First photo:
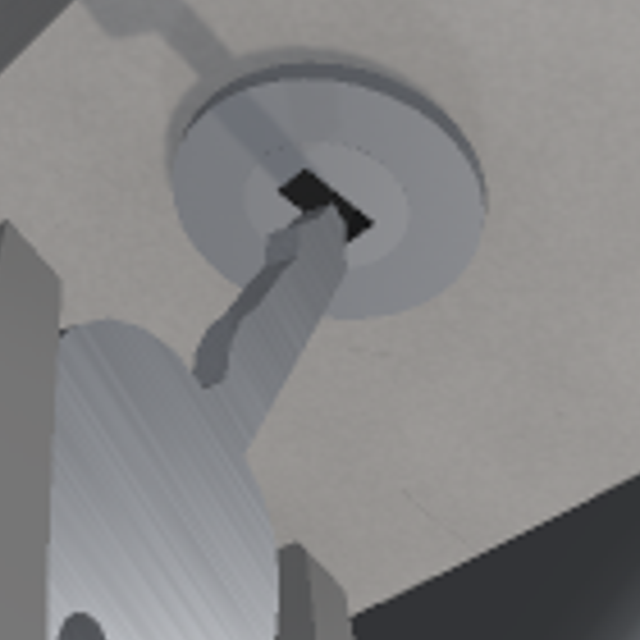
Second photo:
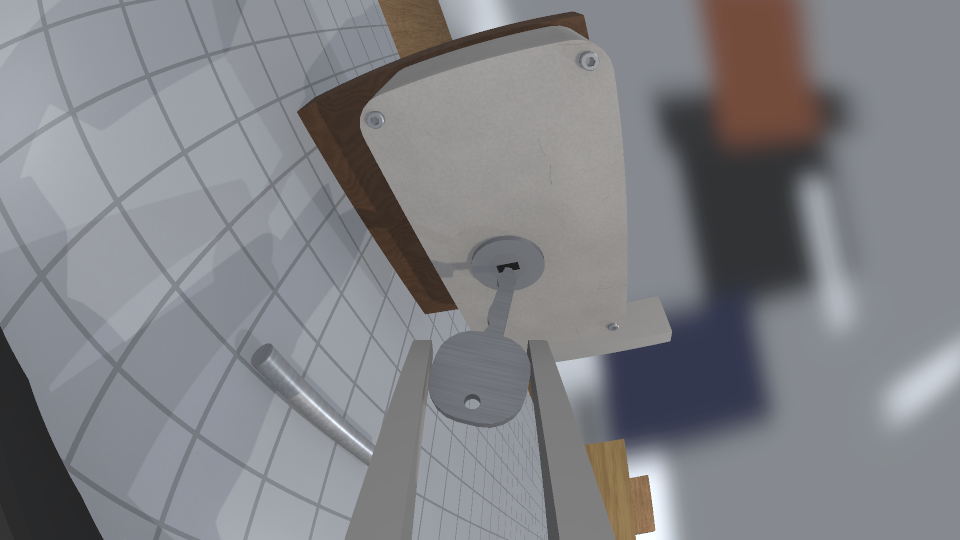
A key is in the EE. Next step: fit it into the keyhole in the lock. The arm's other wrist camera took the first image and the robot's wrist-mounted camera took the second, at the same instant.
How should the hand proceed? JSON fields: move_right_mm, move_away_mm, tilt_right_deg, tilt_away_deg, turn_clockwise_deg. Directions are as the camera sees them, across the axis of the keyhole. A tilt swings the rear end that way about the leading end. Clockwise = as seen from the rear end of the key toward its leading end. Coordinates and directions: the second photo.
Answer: {"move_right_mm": 0.0, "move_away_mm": 0.1, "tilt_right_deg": 12, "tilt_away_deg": -2, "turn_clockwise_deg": -17}
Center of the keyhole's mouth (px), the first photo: [326, 206]
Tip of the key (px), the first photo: [323, 219]
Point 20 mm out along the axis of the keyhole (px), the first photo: [274, 407]
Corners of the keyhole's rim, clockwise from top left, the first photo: [275, 190], [306, 167], [376, 223], [344, 245]
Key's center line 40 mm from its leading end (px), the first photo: [92, 594]
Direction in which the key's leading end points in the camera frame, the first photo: [0.39, -0.45, 0.80]
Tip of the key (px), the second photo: [508, 270]
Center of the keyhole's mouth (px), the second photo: [508, 267]
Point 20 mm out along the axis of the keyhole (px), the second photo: [509, 318]
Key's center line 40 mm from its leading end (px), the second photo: [477, 387]
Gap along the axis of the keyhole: 1.4 mm
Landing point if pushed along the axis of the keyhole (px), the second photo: [508, 267]
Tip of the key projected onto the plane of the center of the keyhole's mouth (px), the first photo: [326, 206]
